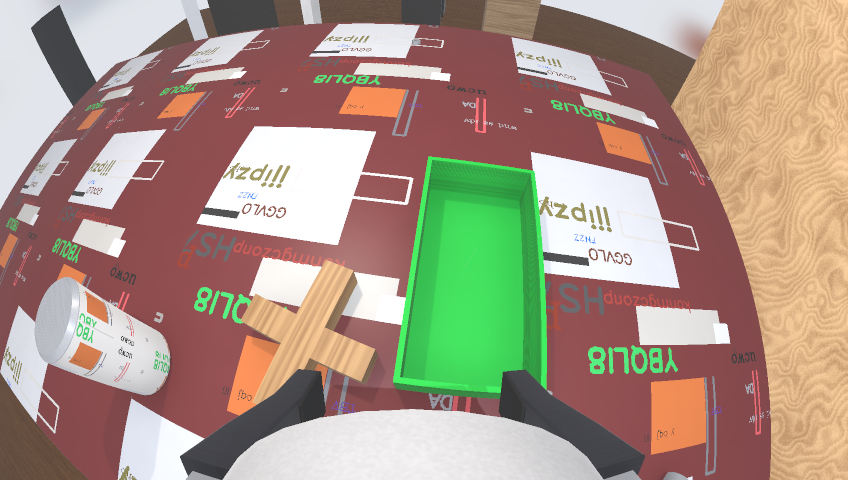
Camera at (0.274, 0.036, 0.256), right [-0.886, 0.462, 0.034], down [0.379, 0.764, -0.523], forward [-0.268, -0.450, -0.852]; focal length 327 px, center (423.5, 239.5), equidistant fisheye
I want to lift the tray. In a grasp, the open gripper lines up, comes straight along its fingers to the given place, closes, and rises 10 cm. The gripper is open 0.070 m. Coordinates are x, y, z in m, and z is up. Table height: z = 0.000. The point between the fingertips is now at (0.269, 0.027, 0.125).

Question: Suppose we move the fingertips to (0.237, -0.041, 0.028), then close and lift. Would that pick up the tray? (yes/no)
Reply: yes

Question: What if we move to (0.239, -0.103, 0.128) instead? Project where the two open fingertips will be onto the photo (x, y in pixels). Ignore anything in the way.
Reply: (301, 151) and (419, 149)

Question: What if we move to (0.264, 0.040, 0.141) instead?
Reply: (340, 414) and (542, 408)

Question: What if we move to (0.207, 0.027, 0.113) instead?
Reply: (458, 334) and (595, 325)

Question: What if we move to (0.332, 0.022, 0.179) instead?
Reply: (106, 411) and (310, 471)
